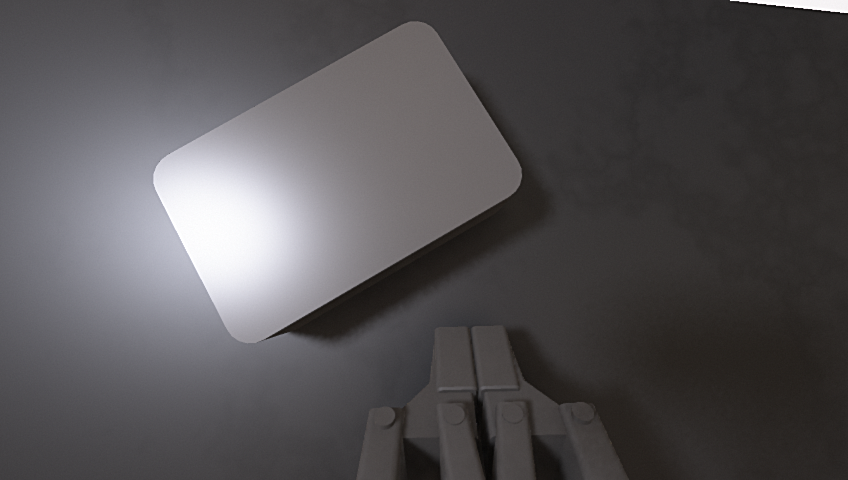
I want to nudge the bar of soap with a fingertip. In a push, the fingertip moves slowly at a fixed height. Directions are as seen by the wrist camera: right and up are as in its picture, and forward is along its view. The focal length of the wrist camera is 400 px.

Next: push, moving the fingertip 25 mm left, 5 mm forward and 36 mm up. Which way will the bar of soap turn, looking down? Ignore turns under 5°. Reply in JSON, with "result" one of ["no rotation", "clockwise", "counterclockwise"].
{"result": "no rotation"}

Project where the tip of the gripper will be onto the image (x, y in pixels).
(383, 231)

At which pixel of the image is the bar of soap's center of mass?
(346, 187)
